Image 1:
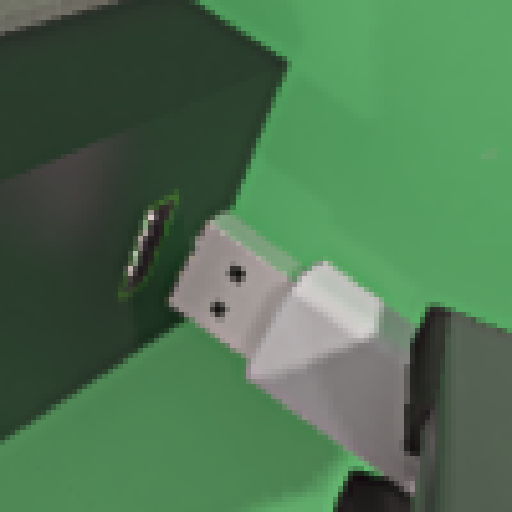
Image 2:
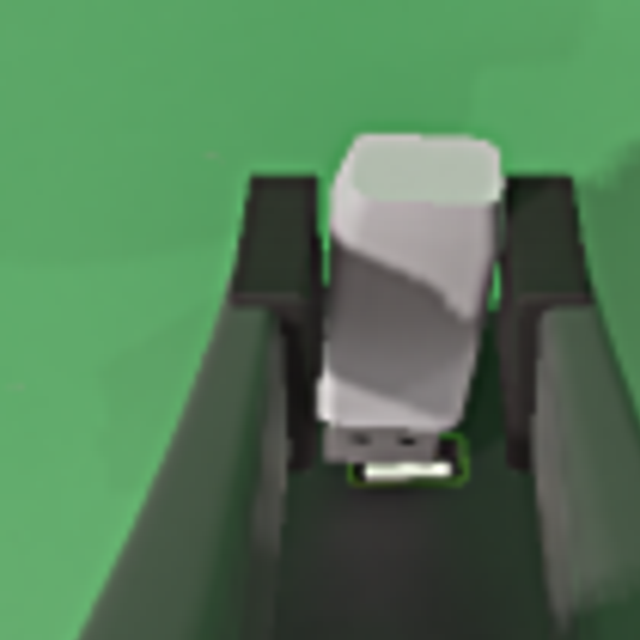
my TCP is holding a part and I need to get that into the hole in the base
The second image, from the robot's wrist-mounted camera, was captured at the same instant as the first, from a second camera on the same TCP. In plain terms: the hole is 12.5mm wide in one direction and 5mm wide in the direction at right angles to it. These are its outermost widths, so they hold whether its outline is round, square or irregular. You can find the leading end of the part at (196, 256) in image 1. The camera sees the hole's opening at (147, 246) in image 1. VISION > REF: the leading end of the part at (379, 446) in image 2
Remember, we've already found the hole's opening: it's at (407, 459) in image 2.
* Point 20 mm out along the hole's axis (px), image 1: (288, 340)
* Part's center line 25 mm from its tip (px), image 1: (375, 383)
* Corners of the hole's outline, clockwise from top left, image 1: (151, 209), (175, 197), (145, 281), (120, 295)
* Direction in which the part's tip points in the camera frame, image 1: [-0.82, -0.58, 0.04]
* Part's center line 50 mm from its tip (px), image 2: (424, 177)
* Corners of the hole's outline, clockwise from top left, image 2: (353, 441), (459, 439), (462, 477), (355, 480)
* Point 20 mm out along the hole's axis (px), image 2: (415, 377)
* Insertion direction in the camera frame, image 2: [-0.05, 0.56, 0.82]
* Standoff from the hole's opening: 6.5 mm
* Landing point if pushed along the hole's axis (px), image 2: (378, 471)
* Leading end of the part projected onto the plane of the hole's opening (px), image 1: (150, 226)

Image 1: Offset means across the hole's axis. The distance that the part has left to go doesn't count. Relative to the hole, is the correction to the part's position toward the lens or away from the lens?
Away from the lens

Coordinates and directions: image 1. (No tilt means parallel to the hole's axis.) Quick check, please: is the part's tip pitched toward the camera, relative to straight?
Yes

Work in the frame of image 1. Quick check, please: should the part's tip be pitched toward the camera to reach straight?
No

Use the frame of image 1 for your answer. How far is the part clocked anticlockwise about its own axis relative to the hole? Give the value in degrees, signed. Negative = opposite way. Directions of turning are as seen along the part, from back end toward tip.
-3

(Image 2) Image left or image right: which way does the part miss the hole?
Image left

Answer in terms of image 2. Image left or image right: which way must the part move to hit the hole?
Image right
